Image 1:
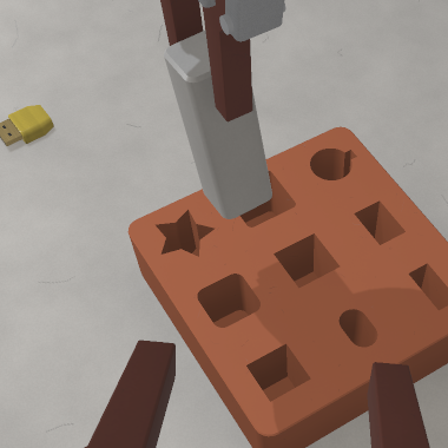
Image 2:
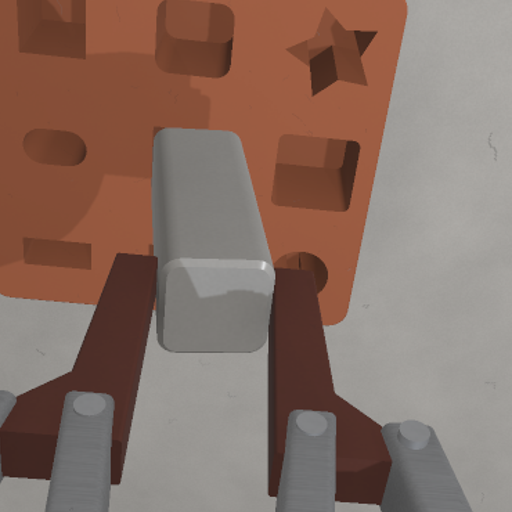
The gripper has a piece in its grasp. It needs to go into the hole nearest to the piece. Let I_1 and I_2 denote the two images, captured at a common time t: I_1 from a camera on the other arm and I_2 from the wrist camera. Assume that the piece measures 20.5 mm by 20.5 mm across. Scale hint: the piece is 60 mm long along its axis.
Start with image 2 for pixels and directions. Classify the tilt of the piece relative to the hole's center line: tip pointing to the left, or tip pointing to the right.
left

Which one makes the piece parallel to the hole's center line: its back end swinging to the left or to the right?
left

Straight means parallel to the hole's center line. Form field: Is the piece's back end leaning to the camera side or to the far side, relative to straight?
The back end leans 3.2° to the camera side.

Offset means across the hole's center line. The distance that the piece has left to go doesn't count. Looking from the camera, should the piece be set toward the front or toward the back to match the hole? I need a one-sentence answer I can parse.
It should be set toward the front.

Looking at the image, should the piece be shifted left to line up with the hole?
Yes

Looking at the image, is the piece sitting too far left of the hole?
No
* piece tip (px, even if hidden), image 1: (238,194)
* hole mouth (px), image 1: (228,300)
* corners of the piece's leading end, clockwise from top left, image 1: (204,191), (247,169), (272,198), (228,221)
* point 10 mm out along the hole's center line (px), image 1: (226,287)
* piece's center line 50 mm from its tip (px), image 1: (210,79)
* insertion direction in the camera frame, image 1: [-0.03, 0.47, 0.88]
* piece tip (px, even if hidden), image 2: (195,167)
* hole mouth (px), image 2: (194,39)
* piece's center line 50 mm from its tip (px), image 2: (211,280)
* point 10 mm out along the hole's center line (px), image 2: (191,51)
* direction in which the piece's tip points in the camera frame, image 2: [-0.14, -0.52, 0.84]
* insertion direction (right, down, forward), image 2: [-0.01, -0.55, 0.84]
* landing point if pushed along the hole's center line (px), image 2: (209,81)
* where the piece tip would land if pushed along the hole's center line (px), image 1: (247,279)
